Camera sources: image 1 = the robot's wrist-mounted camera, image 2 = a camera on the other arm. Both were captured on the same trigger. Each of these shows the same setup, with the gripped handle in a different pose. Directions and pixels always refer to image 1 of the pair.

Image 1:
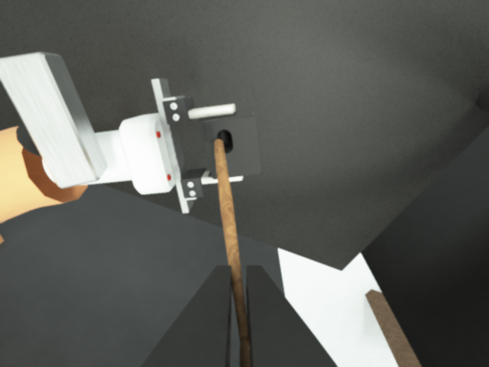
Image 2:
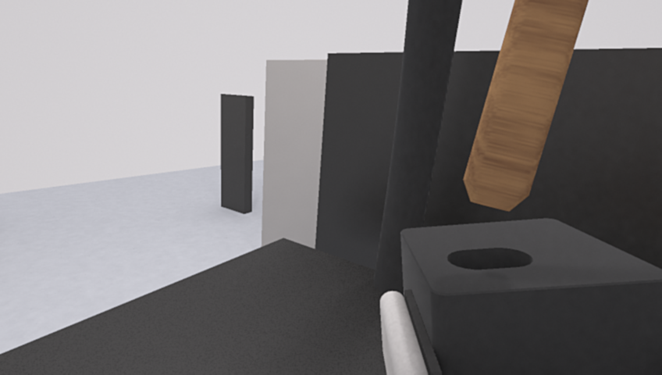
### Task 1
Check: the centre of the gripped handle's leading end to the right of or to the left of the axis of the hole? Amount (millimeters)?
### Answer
left, 4 mm
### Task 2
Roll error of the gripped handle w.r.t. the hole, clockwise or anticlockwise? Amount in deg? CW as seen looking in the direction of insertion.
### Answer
clockwise, 7 deg
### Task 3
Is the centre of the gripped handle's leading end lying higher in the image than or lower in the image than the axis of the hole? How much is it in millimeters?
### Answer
higher, 1 mm
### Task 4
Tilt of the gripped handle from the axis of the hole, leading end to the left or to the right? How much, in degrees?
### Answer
left, 7 deg
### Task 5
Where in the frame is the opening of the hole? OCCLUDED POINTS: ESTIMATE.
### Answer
x=225, y=141
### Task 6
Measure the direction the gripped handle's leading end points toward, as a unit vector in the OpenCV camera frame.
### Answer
[-0.13, -0.62, 0.77]

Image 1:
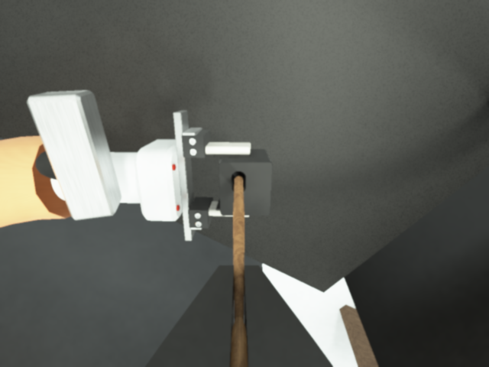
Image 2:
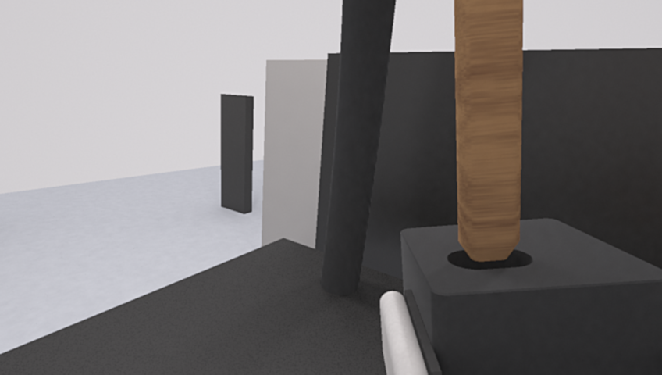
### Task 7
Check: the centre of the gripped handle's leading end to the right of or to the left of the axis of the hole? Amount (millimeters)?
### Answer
0 mm
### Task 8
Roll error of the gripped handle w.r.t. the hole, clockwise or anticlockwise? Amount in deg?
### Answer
0 deg
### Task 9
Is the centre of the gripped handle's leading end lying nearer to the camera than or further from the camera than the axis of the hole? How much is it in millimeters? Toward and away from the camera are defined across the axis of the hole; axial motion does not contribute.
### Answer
0 mm
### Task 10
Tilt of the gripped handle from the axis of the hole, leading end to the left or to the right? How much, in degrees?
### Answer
0 deg
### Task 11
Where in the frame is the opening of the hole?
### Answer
x=238, y=182
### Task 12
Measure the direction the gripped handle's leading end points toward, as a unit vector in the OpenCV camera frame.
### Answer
[0.00, -0.36, 0.93]

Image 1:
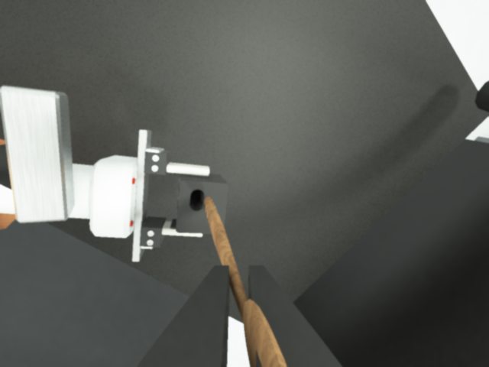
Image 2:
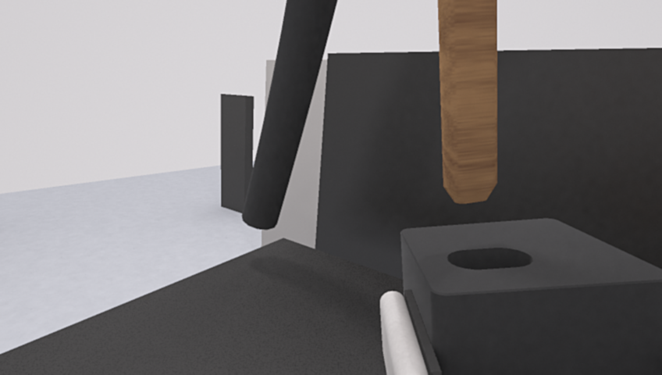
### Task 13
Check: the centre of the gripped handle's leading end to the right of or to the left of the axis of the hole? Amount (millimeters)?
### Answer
right, 8 mm
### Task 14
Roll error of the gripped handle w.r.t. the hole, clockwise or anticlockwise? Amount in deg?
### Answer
anticlockwise, 12 deg
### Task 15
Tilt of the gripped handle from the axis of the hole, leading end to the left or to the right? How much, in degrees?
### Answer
0 deg
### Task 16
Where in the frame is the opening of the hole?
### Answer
x=197, y=200
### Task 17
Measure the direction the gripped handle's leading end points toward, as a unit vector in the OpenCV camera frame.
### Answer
[-0.22, -0.20, 0.96]

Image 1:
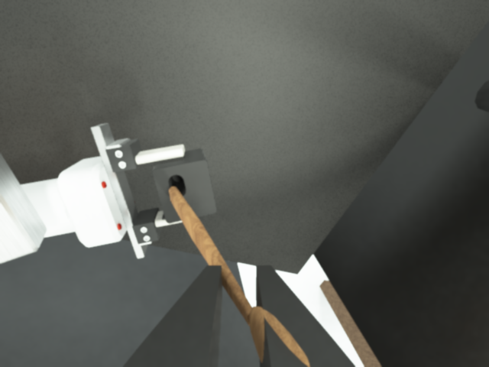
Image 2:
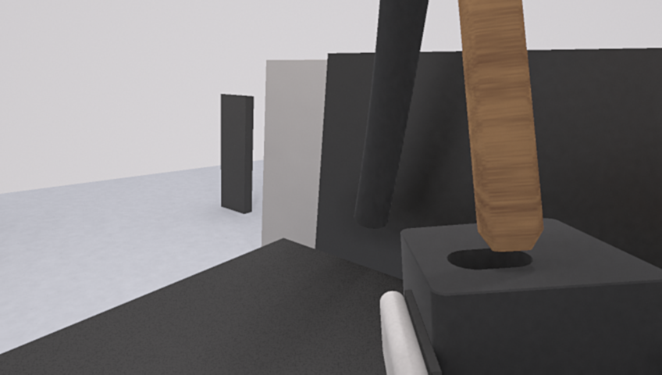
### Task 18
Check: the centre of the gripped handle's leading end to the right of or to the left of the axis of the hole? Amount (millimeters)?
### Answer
left, 3 mm
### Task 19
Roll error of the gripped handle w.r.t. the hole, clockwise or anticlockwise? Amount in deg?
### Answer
clockwise, 4 deg
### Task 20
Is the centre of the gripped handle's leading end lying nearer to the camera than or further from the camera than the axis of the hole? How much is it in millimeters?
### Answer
further, 4 mm
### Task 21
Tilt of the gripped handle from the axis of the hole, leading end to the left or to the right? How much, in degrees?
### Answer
left, 13 deg
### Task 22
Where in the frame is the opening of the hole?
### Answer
x=177, y=186
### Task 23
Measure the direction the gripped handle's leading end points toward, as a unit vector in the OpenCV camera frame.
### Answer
[-0.43, -0.28, 0.86]

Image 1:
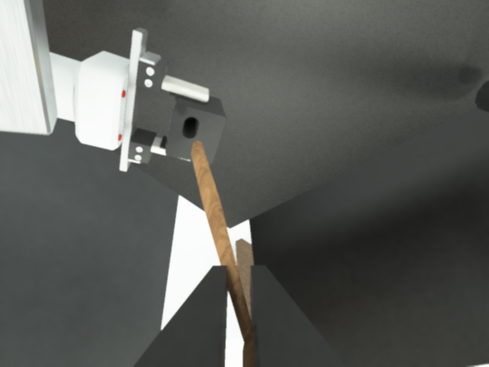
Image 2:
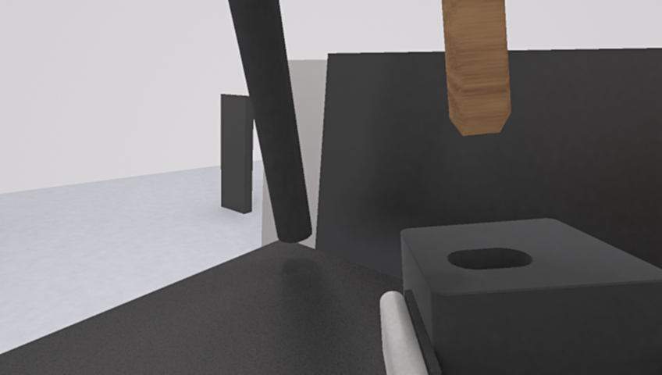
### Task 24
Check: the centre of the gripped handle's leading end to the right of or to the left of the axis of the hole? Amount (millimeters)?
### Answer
right, 3 mm
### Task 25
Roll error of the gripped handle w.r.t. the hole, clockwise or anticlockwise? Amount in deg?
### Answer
anticlockwise, 3 deg
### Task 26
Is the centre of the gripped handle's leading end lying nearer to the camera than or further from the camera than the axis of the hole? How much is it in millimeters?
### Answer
further, 1 mm
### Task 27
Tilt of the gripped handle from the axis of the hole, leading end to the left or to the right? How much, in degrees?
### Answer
left, 6 deg
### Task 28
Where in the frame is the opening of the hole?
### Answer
x=190, y=128
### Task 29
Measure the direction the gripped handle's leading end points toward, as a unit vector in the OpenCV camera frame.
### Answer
[-0.27, -0.61, 0.75]

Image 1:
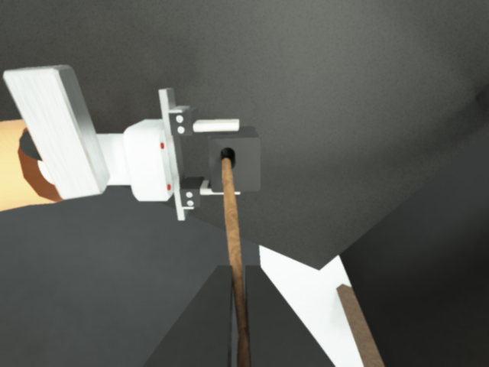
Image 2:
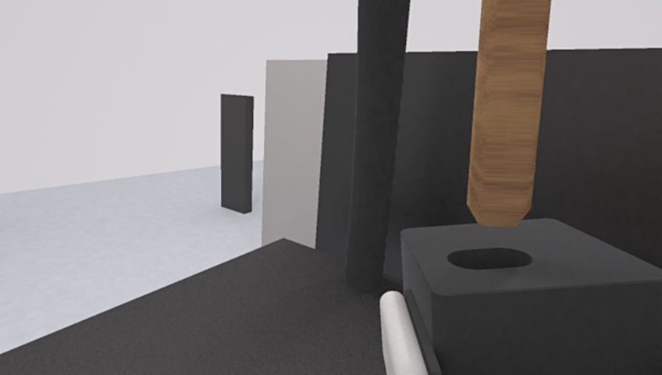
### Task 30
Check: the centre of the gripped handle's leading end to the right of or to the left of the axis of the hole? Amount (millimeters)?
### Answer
left, 1 mm
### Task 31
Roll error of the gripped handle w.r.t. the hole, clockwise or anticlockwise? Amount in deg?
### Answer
clockwise, 2 deg
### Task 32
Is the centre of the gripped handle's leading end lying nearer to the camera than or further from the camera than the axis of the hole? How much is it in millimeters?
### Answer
further, 1 mm
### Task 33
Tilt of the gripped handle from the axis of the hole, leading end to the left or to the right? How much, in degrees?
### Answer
left, 4 deg
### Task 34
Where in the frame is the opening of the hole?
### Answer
x=228, y=158
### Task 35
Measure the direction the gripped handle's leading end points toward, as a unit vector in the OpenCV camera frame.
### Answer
[-0.09, -0.49, 0.86]
